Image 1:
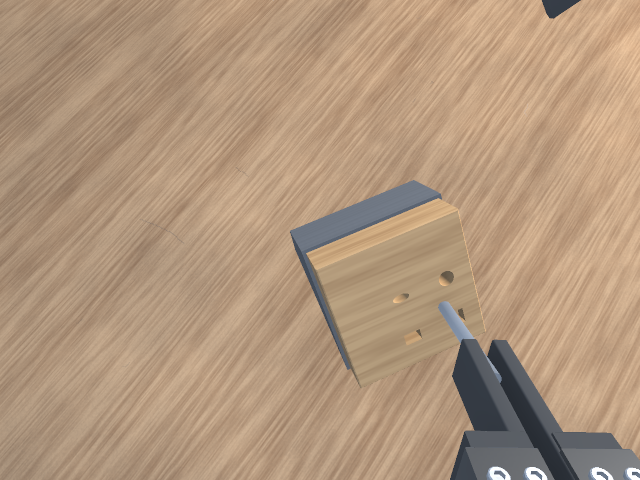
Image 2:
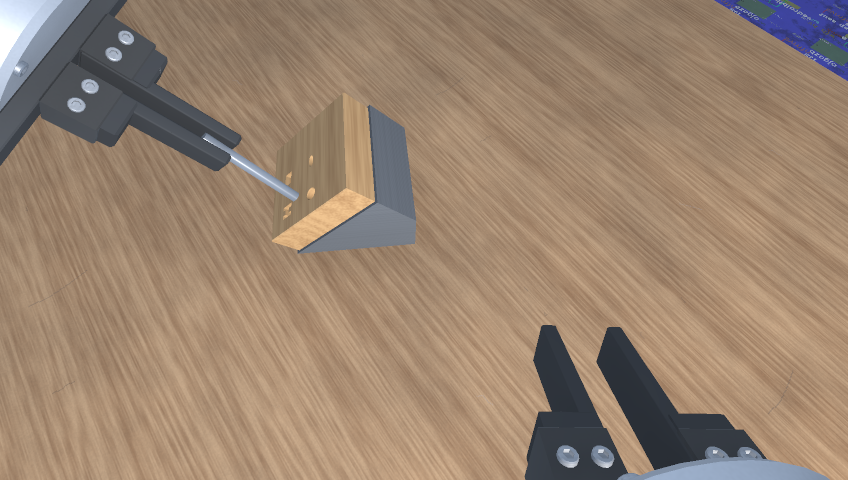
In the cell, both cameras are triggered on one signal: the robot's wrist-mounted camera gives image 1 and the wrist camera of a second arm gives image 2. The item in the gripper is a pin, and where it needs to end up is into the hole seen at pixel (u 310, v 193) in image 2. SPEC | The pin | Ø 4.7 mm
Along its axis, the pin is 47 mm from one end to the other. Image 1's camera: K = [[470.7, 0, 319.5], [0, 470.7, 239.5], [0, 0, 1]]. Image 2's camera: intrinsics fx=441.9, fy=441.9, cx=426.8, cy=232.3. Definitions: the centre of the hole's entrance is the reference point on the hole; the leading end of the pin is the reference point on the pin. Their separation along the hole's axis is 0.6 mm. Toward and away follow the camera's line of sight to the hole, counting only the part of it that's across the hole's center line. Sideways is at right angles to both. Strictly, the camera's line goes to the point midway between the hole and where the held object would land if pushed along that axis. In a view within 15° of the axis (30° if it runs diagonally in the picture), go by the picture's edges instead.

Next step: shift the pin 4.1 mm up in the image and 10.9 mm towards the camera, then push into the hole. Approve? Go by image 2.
Not yet. Swing the pin's tail end 9.9° down in the image and 2.7° towards the camera, pivoting on its tip. Then make that move, and guide it straight in.
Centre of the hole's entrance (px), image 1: (446, 278)
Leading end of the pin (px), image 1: (444, 306)
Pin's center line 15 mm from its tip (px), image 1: (457, 325)
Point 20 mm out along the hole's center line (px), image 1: (474, 302)
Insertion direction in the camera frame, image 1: [-0.23, -0.33, 0.91]
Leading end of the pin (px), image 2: (295, 197)
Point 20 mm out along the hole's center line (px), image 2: (271, 176)
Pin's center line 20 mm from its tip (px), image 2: (259, 173)
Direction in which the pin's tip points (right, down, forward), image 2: [0.61, 0.46, 0.64]
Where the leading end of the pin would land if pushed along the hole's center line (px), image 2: (296, 197)
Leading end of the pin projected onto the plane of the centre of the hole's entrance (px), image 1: (443, 306)

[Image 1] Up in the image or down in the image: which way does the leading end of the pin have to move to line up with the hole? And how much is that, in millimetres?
8.5 mm up

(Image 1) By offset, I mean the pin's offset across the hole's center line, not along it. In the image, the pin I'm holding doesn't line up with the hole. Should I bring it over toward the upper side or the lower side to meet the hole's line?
upper
